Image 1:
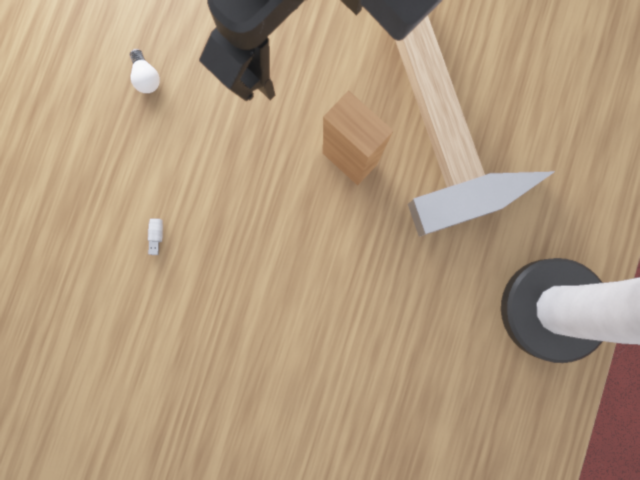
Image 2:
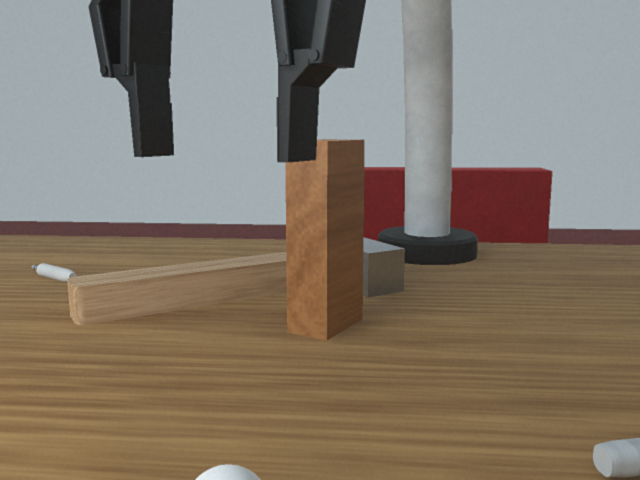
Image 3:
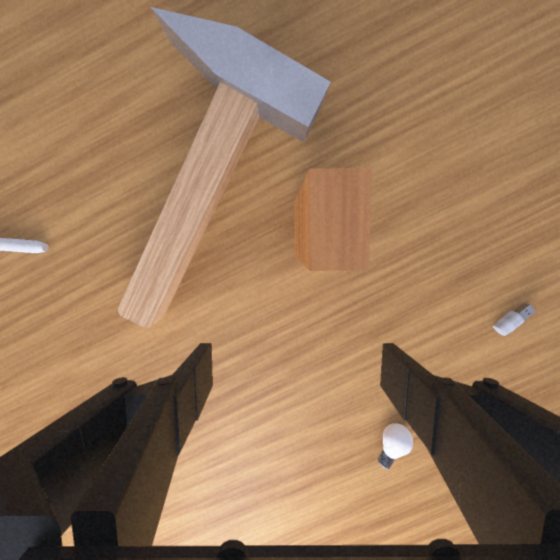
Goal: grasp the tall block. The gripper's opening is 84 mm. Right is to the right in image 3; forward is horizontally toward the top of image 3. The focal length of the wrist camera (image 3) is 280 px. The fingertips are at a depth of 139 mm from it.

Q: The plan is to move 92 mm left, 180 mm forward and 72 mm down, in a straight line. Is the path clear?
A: No
